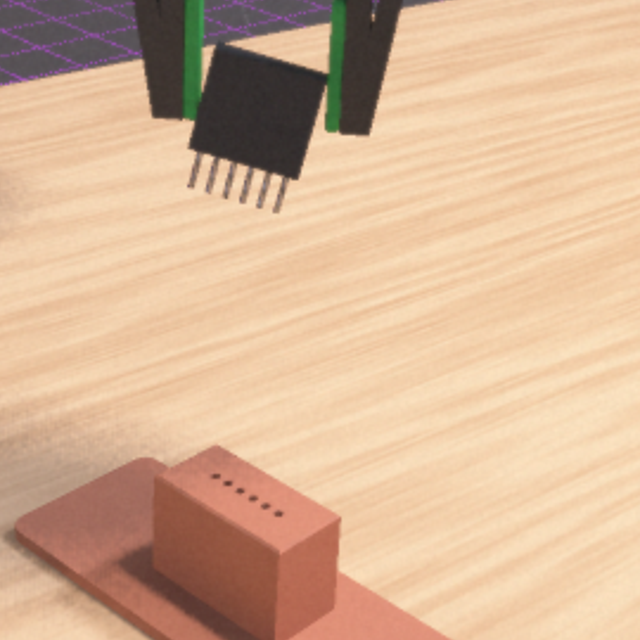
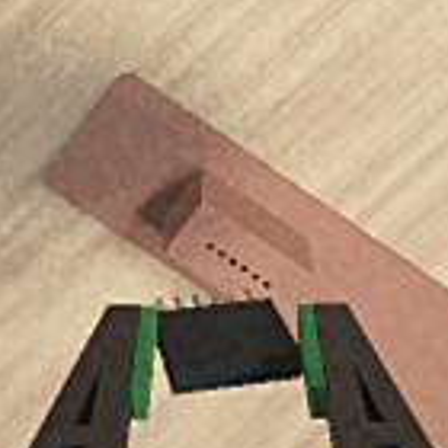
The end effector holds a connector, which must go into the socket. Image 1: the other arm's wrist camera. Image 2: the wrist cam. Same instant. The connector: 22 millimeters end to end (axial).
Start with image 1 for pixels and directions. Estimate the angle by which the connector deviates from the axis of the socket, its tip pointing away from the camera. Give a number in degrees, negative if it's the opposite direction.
-1
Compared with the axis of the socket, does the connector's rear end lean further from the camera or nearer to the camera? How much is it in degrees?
Further, 1°
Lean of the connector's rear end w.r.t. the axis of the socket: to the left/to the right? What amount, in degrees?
Right, 12°
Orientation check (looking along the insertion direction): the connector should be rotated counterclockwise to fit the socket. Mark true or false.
False
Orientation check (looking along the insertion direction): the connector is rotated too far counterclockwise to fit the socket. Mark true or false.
True
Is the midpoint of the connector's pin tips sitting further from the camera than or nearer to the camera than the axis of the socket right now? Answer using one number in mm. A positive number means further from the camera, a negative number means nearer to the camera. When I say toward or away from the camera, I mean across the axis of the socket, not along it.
16
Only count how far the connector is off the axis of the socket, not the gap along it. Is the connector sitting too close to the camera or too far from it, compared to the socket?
Too far
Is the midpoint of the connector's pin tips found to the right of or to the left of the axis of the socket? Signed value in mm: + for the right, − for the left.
-3
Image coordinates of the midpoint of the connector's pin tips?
(233, 199)
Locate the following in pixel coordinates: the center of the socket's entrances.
(246, 494)
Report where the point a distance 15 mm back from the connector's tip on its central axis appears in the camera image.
(260, 104)
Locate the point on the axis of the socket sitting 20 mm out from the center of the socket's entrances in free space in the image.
(251, 372)
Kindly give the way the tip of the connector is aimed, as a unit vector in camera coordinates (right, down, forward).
[-0.27, 0.90, 0.34]
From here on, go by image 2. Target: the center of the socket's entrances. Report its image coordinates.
(238, 265)
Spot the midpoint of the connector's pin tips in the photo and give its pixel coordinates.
(203, 295)
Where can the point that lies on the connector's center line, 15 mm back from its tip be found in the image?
(226, 347)
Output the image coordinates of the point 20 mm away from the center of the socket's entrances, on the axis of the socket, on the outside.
(240, 324)
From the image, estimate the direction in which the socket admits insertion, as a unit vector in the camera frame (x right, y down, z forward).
[0.02, -0.23, 0.97]
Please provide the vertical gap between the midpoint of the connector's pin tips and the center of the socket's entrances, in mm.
39 mm
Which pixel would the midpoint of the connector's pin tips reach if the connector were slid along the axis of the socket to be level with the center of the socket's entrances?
(206, 186)
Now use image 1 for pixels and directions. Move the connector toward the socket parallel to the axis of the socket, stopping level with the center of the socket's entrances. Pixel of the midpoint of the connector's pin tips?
(225, 432)
